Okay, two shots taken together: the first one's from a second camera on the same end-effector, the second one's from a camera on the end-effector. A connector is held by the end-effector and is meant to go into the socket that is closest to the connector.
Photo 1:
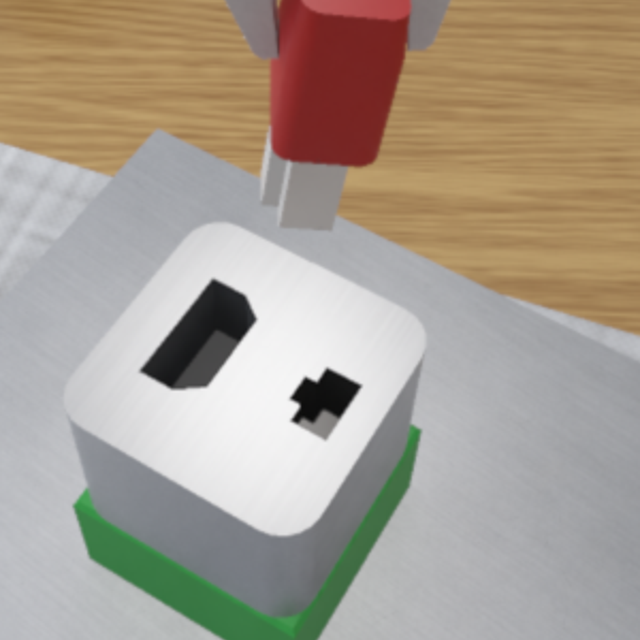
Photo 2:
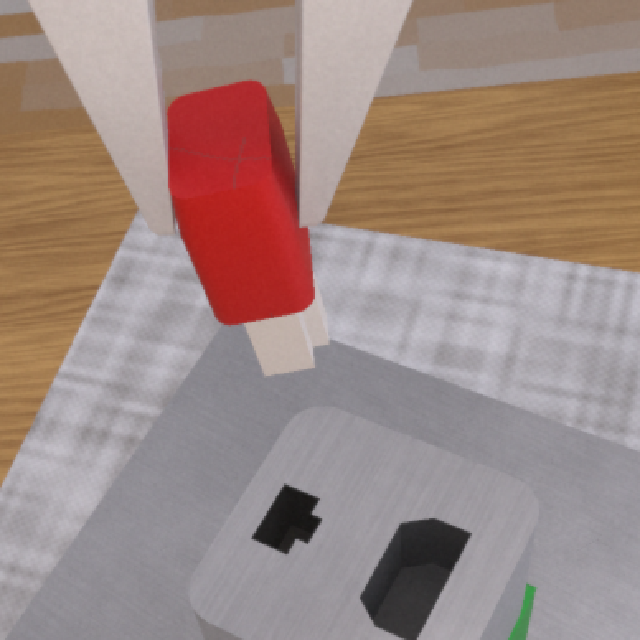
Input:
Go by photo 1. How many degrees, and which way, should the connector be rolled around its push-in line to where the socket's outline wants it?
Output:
32° clockwise.
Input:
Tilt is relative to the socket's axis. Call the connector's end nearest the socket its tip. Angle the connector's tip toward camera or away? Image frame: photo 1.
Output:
away
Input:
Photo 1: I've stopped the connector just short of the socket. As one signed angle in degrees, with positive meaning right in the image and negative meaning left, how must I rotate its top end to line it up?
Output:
-7°
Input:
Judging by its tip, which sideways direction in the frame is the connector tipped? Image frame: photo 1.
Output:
Left
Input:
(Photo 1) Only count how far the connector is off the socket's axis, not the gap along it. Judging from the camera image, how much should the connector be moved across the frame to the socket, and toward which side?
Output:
5 mm toward the right
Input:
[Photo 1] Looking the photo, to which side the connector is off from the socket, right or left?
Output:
Left
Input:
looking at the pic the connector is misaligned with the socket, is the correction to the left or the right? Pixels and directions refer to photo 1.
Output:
to the right
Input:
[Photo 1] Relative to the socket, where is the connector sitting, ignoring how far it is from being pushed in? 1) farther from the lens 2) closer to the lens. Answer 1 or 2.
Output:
1
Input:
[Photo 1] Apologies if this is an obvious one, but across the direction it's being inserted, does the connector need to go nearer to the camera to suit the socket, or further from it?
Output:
nearer
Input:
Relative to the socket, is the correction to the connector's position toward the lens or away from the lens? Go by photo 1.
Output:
Toward the lens
